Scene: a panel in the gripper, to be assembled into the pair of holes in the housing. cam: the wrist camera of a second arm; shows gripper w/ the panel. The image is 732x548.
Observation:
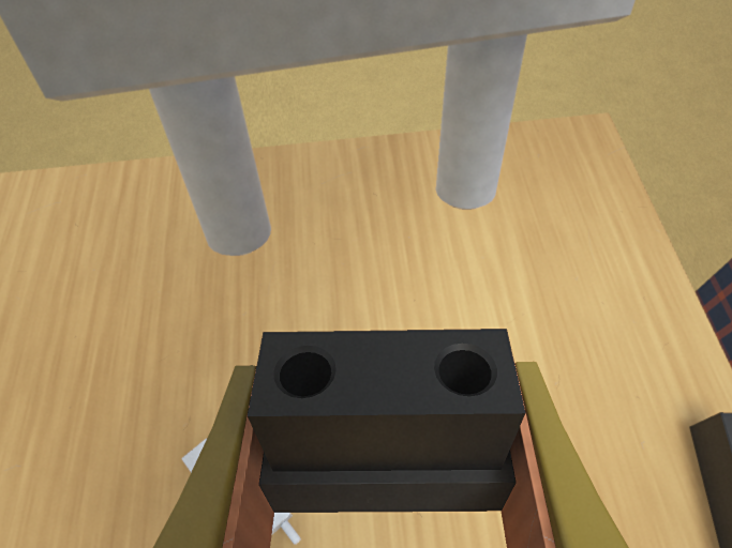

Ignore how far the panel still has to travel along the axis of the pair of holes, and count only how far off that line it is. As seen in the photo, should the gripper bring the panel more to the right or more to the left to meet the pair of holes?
It should bring it more to the right.

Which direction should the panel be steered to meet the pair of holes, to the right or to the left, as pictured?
It should be steered to the right.

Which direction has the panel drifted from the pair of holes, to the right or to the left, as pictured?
It has drifted to the left.

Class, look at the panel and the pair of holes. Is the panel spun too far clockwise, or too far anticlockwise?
anticlockwise
